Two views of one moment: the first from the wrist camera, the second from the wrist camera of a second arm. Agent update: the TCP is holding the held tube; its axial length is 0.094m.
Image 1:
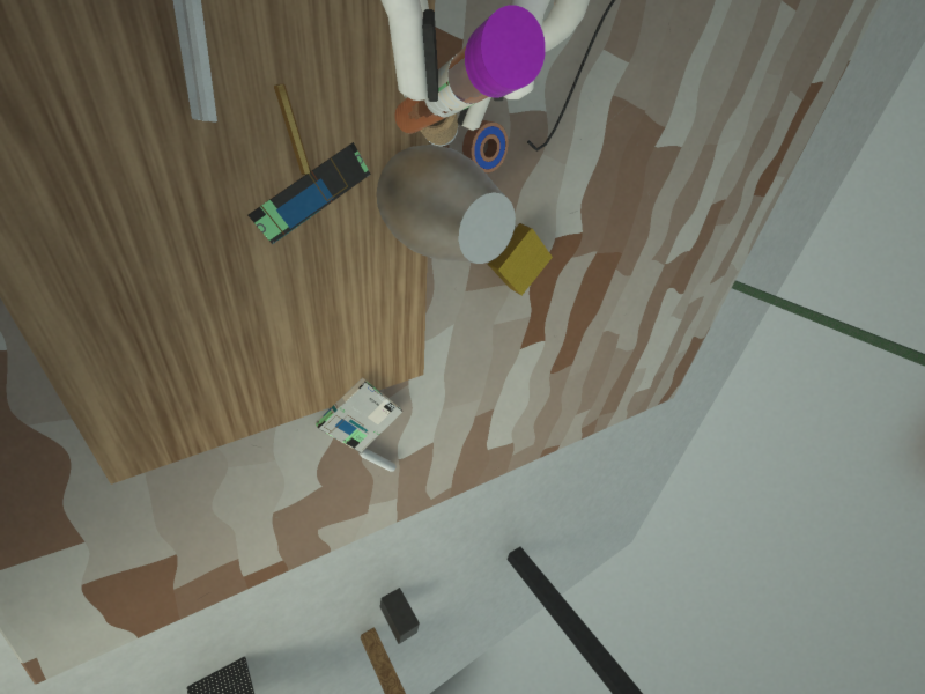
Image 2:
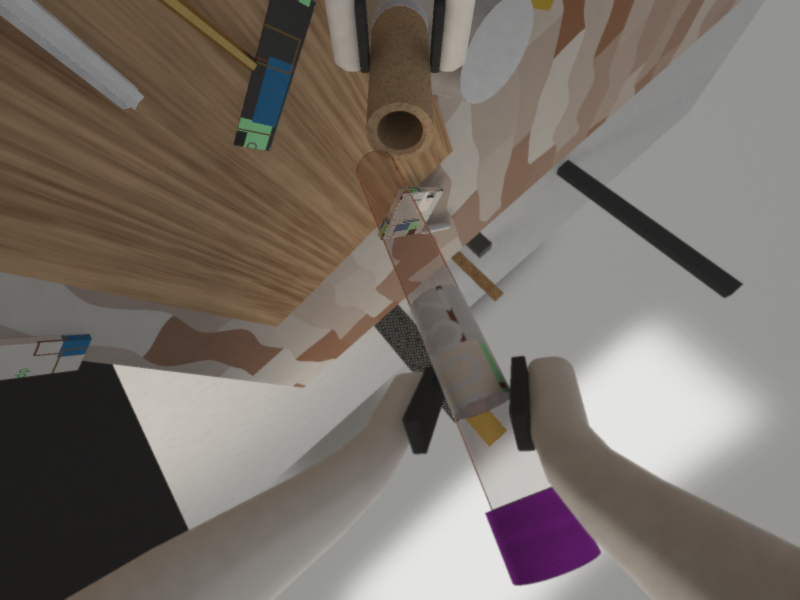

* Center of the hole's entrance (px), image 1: [433, 108]
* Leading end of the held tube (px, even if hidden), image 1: [408, 117]
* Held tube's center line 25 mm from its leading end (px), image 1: [424, 107]
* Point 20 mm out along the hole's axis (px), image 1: [428, 97]
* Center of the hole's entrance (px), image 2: [399, 133]
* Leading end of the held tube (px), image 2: [375, 166]
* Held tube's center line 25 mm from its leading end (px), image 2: [403, 230]
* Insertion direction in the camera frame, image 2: [0.00, -0.90, 0.44]
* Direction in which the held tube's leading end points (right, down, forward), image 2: [-0.31, -0.80, 0.52]
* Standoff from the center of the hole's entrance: 4.4 mm
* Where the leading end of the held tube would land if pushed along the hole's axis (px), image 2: [375, 155]
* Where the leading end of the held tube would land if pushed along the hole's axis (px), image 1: [410, 119]
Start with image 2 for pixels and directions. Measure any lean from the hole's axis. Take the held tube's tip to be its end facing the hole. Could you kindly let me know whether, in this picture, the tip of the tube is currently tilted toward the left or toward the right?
The tip is tilted toward the left.
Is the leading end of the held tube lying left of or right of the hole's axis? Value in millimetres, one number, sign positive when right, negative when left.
-6.5
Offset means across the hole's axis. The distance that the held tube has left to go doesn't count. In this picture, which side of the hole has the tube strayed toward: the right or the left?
It has strayed toward the left.
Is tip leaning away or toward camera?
away
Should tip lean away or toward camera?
toward
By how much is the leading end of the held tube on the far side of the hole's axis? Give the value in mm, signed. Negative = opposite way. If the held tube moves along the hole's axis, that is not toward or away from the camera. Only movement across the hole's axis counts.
7.4
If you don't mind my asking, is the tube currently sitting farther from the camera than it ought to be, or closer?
farther
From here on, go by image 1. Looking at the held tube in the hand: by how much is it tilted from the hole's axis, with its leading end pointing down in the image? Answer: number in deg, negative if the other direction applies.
-1
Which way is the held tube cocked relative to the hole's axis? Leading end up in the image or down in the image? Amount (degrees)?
1 degree up
